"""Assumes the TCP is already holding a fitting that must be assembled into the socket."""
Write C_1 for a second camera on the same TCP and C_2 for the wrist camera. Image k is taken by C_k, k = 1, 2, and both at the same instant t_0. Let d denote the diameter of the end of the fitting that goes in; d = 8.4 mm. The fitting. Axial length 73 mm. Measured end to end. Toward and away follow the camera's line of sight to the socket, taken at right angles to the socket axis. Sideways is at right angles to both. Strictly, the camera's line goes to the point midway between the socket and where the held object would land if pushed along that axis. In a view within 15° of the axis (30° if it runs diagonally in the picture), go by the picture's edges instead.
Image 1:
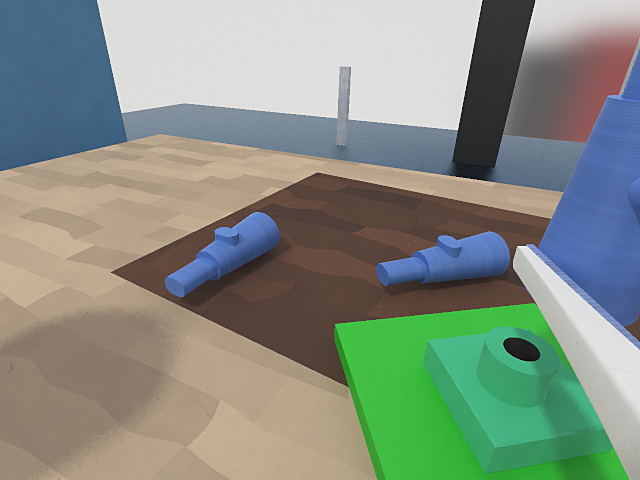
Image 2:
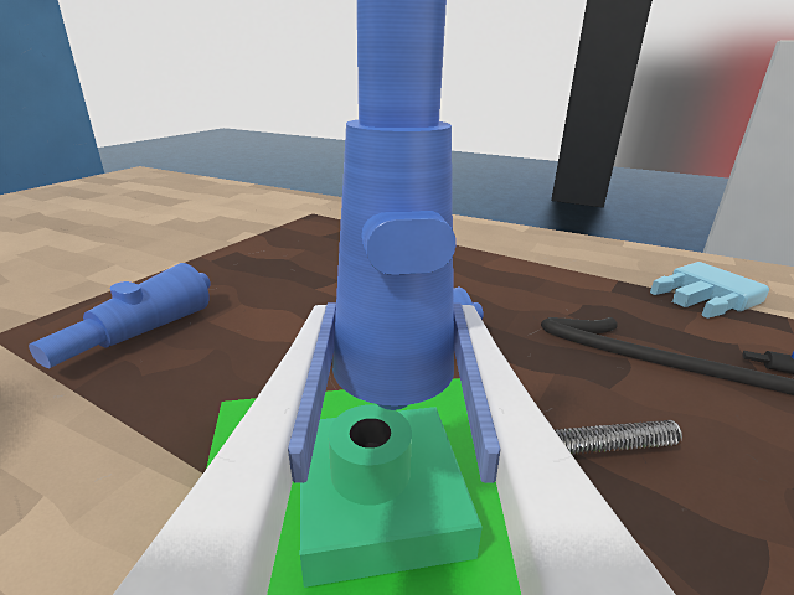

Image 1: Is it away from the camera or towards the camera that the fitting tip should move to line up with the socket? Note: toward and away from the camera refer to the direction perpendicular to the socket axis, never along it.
away
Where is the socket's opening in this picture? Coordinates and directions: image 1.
x=521, y=348
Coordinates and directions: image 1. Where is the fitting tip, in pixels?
x=566, y=320
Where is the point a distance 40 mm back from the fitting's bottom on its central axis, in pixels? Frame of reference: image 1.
x=631, y=165
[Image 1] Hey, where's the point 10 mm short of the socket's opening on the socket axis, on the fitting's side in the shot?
x=531, y=321
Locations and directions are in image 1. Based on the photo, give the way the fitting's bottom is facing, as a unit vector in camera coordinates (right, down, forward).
[-0.02, 0.89, 0.46]
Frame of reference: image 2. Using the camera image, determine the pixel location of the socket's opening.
x=370, y=432
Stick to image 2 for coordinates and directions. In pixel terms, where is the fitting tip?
x=392, y=396
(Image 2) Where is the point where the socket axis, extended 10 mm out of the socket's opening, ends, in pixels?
x=370, y=398
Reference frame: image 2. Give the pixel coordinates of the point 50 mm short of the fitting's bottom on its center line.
x=398, y=141
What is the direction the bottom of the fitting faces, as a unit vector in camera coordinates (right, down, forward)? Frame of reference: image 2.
[-0.02, 0.89, 0.46]
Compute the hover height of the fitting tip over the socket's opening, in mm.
15 mm
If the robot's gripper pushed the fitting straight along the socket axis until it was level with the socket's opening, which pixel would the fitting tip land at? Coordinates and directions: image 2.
x=391, y=450
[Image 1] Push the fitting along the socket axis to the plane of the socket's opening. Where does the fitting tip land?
x=548, y=363
